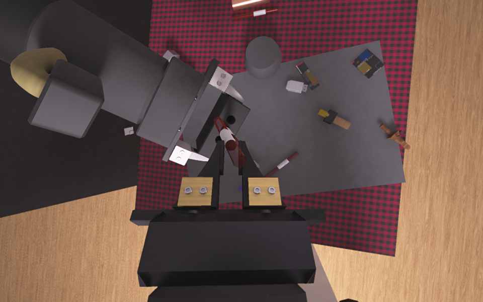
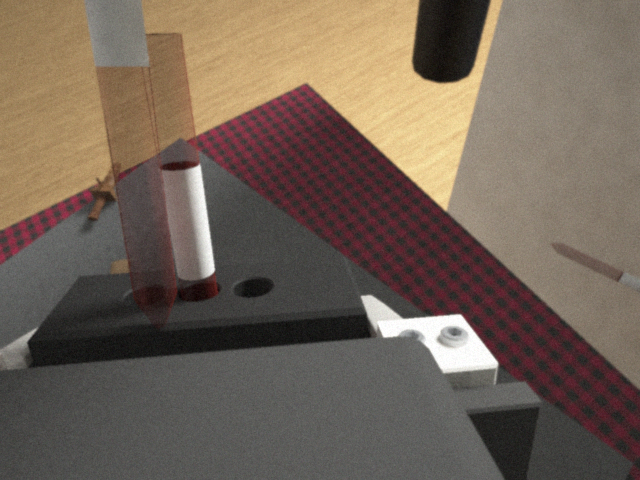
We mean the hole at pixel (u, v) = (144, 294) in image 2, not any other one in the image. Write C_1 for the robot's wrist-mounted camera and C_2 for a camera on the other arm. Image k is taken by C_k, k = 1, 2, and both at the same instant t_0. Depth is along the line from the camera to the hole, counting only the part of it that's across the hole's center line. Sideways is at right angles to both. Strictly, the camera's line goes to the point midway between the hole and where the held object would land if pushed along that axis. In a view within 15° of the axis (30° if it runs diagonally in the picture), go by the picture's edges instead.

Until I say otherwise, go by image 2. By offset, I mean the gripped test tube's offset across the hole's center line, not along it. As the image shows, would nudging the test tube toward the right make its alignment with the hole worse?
Yes
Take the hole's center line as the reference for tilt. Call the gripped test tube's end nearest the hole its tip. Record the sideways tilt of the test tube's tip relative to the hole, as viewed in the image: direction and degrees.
Left, 3°
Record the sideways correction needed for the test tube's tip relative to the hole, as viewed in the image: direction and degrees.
Right, 3°
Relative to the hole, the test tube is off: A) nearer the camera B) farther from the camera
A
